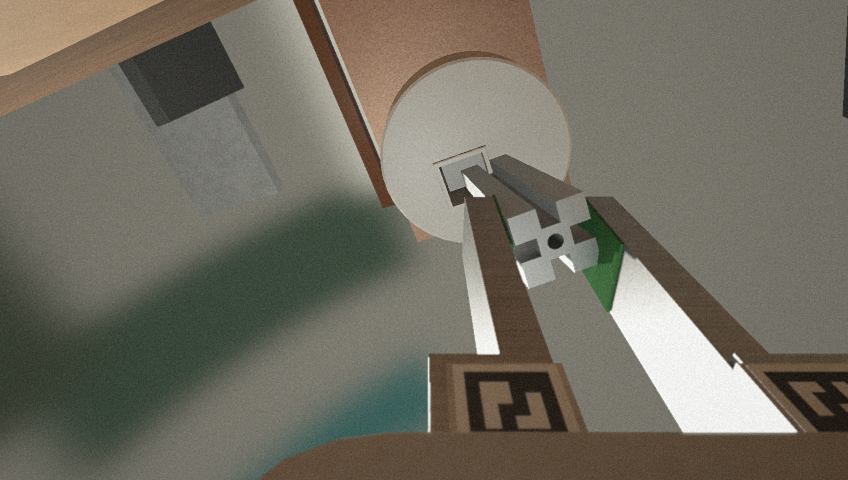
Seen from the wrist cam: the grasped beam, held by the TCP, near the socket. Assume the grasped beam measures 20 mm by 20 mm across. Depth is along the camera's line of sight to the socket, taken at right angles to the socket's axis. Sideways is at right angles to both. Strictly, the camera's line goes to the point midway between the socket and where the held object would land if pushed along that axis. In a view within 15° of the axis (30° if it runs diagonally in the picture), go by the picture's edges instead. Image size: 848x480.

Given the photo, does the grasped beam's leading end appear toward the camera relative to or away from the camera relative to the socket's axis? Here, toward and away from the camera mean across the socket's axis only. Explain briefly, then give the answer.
Leading end at (490, 184), socket at (467, 180)
Gap along the axis ≈ 17.4 mm
Pushed straight in, it lands at (484, 171)
Its miss has a component of 2.5 px toward the camera
Scale that way ≈ 2.05 px/mm
Offset = 2.5 / 2.05 = 1.2 mm
Answer: toward

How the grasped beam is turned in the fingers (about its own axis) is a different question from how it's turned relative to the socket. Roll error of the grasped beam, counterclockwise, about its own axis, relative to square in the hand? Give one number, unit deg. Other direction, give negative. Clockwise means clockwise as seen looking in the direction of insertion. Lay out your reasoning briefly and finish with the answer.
Across its leading end, its midline runs from (467, 192) to (512, 176)
Square in the fingers, that would run from (466, 184) to (513, 184)
So it's rolled about 20° counterclockwise
Answer: +20

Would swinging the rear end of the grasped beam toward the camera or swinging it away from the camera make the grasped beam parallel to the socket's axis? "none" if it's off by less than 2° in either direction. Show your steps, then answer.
Leading end at (490, 184)
50 mm back along its center line: (521, 211)
If it were straight, that would be at (512, 237)
The difference has a component of 19.8 px toward the camera
At about 2.74 px/mm, that's 19.8 / 2.74 = 7.2 mm
Its rear end leans asin(7.2 / 50) = 8° that way, so its leading end points away from the camera
Answer: away

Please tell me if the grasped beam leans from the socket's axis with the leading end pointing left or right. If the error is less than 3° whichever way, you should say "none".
left

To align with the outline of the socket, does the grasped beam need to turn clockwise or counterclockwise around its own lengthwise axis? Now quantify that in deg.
0°

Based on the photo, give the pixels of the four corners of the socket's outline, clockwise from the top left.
(438, 167), (482, 152), (495, 192), (452, 206)

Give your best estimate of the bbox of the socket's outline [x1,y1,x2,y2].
[438, 152, 495, 206]

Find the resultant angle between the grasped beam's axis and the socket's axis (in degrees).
10°
